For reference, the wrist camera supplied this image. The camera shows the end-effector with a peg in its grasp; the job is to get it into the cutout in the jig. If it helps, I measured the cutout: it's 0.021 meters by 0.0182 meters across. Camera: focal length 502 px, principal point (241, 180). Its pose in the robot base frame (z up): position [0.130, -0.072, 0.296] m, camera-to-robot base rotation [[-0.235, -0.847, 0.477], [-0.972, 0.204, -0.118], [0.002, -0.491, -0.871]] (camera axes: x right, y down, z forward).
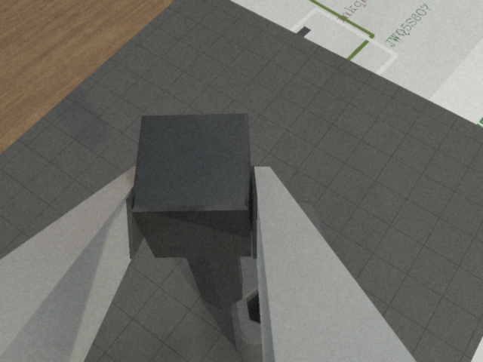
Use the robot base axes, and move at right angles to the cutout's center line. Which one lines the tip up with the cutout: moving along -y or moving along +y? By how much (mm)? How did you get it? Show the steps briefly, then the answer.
Move right ≈ 20.7 mm, along [-0.27, -0.96, 0.00]
Move farther from the camera ≈ -0.8 mm, along [0.96, -0.27, 0.00]
y: 20.7 × -0.96 + -0.8 × -0.27 = -19.7 mm
=> 19.7 mm -y
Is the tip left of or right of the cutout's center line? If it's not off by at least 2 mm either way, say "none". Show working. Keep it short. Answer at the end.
Tip at (222, 287), cutout at (266, 305)
Gap along the axis ≈ 22.9 mm
Pushed straight in, it lands at (223, 302)
Its miss has a component of 42.3 px left
Scale that way ≈ 2.05 px/mm
Offset = 42.3 / 2.05 = 20.6 mm
=> left
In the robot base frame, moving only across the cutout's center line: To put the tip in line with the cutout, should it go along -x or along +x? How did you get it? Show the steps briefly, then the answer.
Move right ≈ 20.7 mm, along [-0.27, -0.96, 0.00]
Move farther from the camera ≈ -0.8 mm, along [0.96, -0.27, 0.00]
x: 20.7 × -0.27 + -0.8 × 0.96 = -6.4 mm
=> -x
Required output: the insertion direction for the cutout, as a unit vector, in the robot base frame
[0.00, 0.00, -1.00]
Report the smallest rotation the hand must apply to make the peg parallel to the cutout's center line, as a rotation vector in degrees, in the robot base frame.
[2, 0, 0]
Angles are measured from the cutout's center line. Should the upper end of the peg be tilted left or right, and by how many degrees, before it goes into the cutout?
Right, 2 degrees
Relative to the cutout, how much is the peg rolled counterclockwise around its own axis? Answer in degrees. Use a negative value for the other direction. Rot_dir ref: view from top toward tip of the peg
-9
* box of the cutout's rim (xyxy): [246, 285, 286, 325]
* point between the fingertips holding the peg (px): (202, 190)
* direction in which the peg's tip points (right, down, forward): [0.04, 0.48, 0.87]
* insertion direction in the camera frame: [0.00, 0.49, 0.87]
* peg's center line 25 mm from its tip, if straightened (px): (220, 268)
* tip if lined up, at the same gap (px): (268, 291)
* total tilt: 2°
